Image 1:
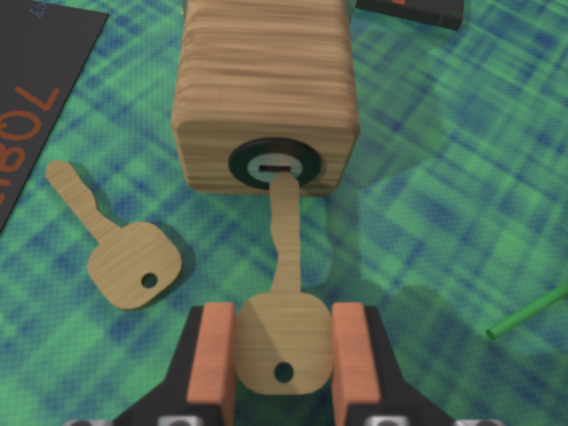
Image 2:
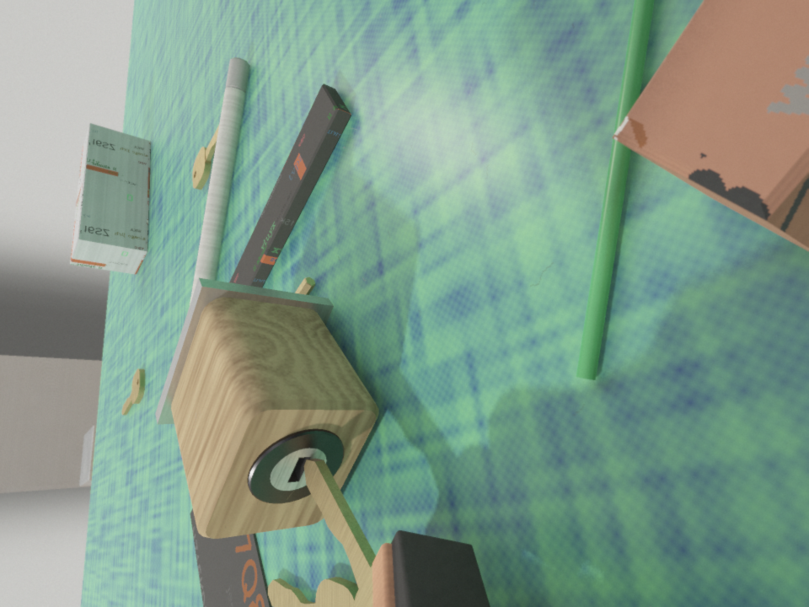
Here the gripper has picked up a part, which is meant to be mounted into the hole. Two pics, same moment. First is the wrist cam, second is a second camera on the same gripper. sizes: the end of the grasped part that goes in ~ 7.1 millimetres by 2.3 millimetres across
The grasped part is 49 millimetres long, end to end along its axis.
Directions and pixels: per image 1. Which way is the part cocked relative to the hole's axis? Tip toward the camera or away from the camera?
Toward
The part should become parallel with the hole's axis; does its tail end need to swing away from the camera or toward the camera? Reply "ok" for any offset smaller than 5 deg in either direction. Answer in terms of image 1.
ok
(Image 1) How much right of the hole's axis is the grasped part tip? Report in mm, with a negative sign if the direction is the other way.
2
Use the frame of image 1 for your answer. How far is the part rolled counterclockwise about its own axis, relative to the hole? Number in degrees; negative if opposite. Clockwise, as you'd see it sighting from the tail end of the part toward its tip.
4.6
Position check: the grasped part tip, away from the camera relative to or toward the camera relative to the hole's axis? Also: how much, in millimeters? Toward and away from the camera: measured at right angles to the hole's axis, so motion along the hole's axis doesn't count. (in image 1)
Away, 2 mm
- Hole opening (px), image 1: (275, 168)
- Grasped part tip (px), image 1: (284, 173)
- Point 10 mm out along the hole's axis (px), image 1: (274, 205)
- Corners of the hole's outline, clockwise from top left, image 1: (259, 164), (291, 166), (290, 172), (258, 171)
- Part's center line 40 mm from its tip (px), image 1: (284, 344)
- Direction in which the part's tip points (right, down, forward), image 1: [0.00, -0.92, 0.39]
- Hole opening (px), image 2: (298, 469)
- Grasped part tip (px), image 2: (309, 462)
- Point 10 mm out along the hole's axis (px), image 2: (314, 505)
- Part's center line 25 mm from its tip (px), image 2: (359, 558)
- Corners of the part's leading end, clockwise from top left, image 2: (306, 459), (315, 458), (312, 465), (303, 466)
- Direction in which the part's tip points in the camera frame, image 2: [-0.51, -0.53, 0.68]
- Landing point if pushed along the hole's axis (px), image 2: (309, 461)
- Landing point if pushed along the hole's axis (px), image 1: (283, 173)
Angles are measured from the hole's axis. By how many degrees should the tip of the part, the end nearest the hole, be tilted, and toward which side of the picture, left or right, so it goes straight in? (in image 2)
2.3° to the right
